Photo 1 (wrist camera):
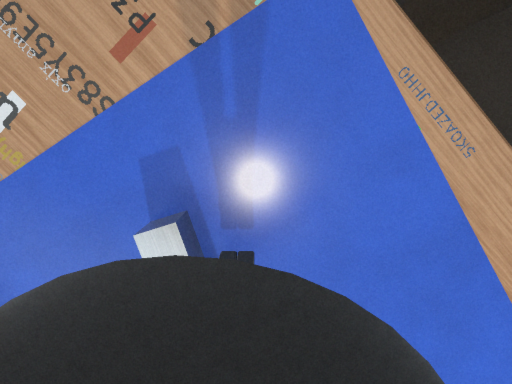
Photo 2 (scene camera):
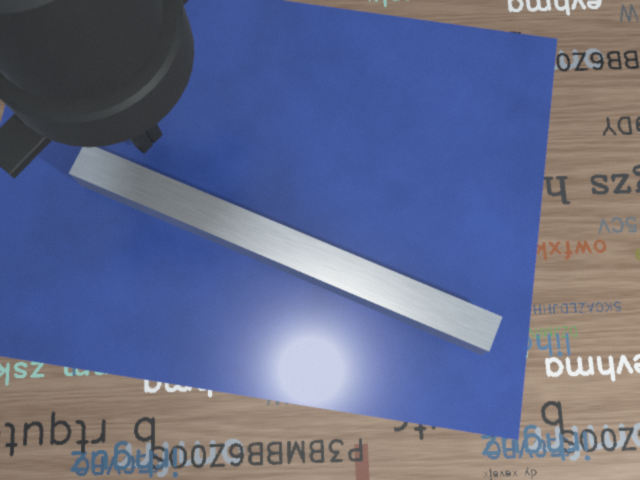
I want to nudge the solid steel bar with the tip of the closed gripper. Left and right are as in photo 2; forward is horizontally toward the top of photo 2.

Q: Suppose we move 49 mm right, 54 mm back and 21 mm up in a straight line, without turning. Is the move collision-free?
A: No
